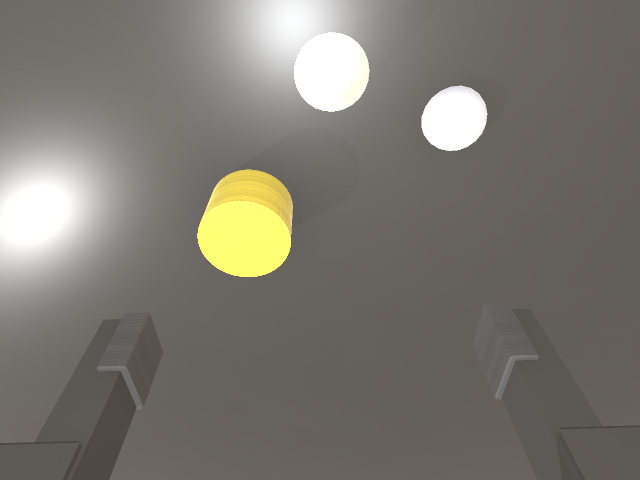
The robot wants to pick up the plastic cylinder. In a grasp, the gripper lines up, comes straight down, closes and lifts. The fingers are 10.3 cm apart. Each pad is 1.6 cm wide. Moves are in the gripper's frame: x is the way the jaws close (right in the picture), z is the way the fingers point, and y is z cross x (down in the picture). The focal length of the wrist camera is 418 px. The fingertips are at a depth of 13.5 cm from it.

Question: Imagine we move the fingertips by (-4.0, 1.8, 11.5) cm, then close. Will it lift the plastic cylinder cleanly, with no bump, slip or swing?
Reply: Yes

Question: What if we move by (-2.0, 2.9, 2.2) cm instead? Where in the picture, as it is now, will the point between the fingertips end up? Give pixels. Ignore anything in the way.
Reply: (268, 340)
